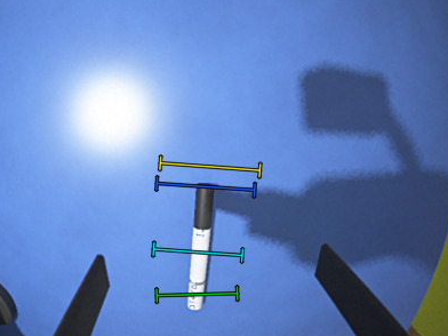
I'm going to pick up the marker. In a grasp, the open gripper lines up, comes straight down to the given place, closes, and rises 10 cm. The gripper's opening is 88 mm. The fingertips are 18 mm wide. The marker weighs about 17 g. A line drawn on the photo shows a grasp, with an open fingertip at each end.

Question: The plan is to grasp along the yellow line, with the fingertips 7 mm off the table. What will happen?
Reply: The fingers miss it, and close on air.
